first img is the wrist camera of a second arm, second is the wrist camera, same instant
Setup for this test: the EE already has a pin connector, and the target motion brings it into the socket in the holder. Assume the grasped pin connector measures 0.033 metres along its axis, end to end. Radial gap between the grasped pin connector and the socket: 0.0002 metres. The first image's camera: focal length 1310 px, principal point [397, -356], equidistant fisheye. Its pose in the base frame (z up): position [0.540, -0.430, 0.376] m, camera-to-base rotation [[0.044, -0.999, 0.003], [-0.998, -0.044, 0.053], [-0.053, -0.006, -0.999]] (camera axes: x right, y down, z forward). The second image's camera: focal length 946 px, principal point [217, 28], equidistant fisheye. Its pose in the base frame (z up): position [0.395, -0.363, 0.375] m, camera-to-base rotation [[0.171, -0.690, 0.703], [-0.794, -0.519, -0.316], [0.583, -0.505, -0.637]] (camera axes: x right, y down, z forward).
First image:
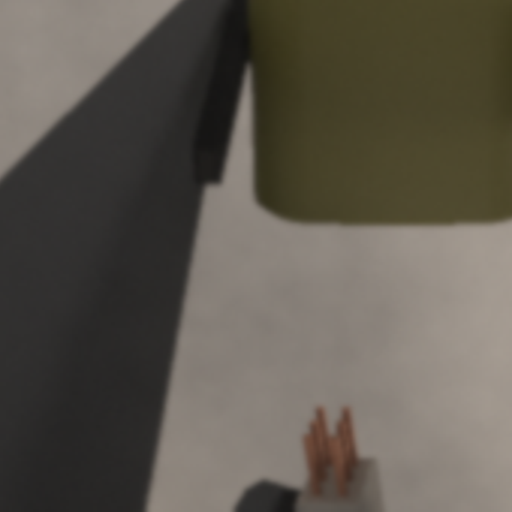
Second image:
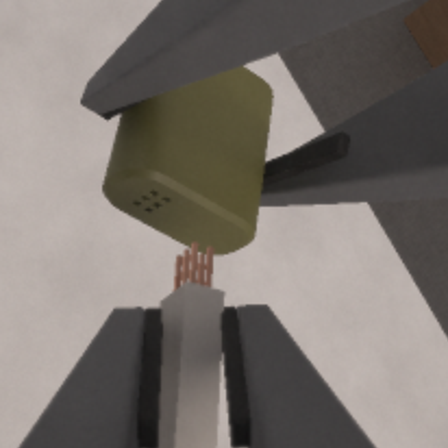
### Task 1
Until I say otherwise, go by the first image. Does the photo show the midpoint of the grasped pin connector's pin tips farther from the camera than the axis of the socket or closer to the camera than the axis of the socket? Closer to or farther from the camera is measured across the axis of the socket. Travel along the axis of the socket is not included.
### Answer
closer
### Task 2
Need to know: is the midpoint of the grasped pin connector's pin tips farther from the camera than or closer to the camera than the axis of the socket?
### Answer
closer
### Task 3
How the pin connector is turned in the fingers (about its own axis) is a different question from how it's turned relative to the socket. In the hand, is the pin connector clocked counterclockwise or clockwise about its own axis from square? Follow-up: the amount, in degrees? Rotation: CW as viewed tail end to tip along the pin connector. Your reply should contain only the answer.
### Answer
clockwise, 28°
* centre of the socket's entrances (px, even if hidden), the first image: [336, 200]
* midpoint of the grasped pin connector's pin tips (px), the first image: [326, 422]
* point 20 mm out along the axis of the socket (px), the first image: [339, 365]
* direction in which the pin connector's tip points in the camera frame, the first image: [-0.11, -0.99, 0.01]
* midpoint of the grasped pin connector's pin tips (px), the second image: [194, 252]
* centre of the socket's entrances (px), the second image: [151, 202]
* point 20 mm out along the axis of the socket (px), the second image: [129, 305]
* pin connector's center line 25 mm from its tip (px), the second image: [183, 413]
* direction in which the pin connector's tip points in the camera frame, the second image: [0.05, -0.76, 0.64]
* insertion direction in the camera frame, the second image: [0.14, -0.71, 0.69]
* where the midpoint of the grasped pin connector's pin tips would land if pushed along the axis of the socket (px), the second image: [210, 163]
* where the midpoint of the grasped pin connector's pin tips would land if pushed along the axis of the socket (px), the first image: [323, 274]
